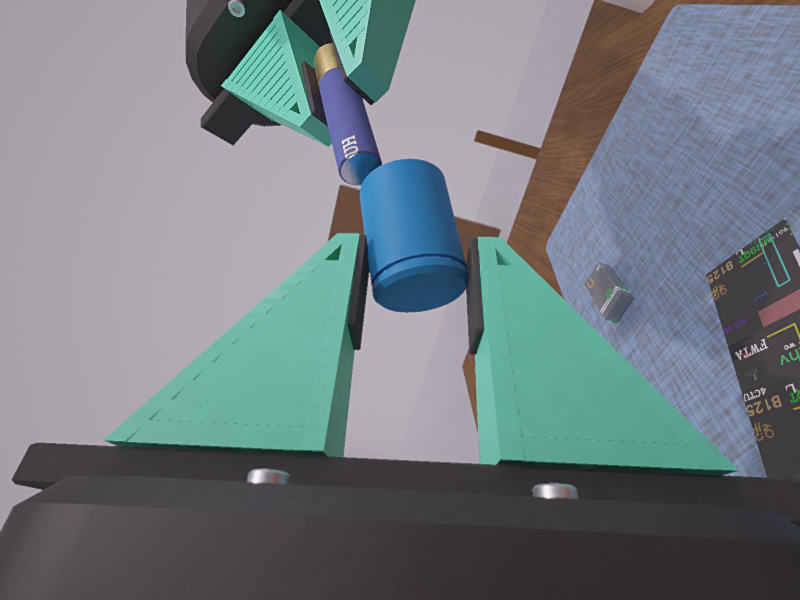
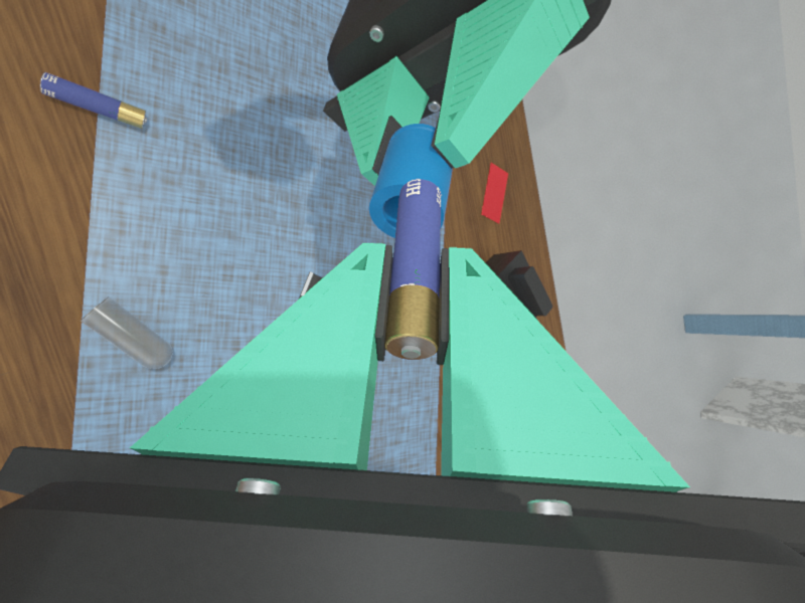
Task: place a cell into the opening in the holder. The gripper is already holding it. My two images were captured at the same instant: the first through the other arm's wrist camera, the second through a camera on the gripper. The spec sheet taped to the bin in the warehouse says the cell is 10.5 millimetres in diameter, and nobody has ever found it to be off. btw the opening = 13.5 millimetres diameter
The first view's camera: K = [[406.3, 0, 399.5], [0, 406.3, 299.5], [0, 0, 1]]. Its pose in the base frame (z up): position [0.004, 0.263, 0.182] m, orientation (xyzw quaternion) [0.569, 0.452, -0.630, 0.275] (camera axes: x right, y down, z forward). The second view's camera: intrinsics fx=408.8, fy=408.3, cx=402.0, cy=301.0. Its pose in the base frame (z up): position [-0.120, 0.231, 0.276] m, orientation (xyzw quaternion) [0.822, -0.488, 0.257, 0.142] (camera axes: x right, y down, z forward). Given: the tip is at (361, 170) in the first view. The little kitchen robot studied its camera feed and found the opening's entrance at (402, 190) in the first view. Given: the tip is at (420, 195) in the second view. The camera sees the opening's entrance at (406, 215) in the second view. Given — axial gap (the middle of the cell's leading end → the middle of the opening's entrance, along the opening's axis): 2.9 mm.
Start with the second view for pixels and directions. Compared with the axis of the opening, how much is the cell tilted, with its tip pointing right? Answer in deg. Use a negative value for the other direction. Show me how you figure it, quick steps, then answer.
Tip at (420, 195)
30 mm back along its center line: (414, 290)
If it were straight, that would be at (399, 289)
The difference has a component of 15.3 px right
At about 4.7 px/mm, that's 15.3 / 4.7 = 3.3 mm
Its tail end leans asin(3.3 / 30) = 6° that way, so its tip points left
So: -6
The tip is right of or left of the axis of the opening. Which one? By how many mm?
2.5 mm right
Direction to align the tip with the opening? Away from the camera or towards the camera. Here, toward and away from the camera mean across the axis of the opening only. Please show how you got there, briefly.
The second view: tip at (420, 195), opening at (406, 215)
The first view: tip at (361, 170), opening at (402, 190)
Let g be the gap along the axis, d the offset away from the second view's camera, and s the offset to the right in the second view
s ≈ 2.5 mm
In the second view it looks -5.7 mm out along the axis: 0.7 g + 0.71 d - 0.01 s = -5.7
In the first view it looks 6.5 mm out along the axis: 0.77 g - 0.49 d - 0.4 s = 6.5
Solving: g = 2.9 mm, d = -10.8 mm
So: away
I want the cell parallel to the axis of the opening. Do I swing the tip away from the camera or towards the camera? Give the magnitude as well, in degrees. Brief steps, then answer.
If it were straight, the cell would be seen about 42° from end-on
It's seen about 41° from end-on
Its tail end leans 42 - 41 = 1° towards the camera, so its tip points away from the camera
So: 1° towards
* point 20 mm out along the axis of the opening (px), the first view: (391, 132)
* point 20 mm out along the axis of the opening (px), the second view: (392, 270)
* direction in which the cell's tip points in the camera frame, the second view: [0.06, -0.82, 0.56]
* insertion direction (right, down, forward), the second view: [0.17, -0.82, 0.55]
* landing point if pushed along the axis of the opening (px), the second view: (421, 187)
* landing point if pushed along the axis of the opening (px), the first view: (362, 179)
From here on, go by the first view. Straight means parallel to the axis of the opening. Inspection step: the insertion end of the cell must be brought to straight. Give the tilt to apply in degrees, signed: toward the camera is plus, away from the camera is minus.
-3°
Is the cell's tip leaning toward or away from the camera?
It's leaning toward the camera.
